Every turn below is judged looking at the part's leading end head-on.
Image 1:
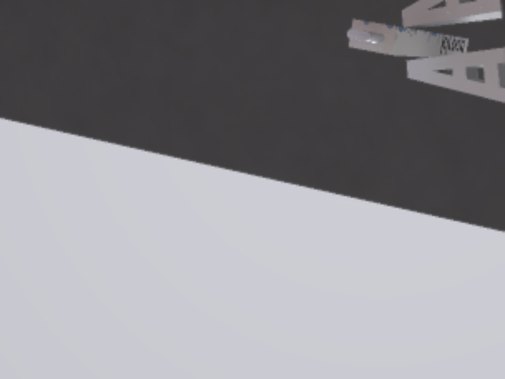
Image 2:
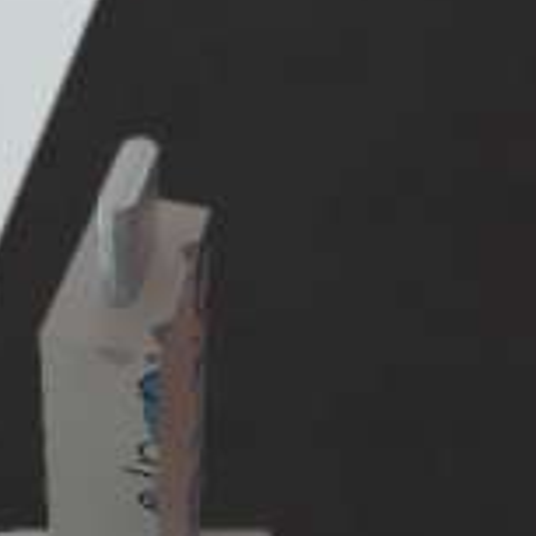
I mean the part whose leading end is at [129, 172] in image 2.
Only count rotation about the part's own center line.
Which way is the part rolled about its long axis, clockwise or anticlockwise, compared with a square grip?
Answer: Clockwise

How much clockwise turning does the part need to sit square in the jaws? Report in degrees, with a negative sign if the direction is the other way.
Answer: -16
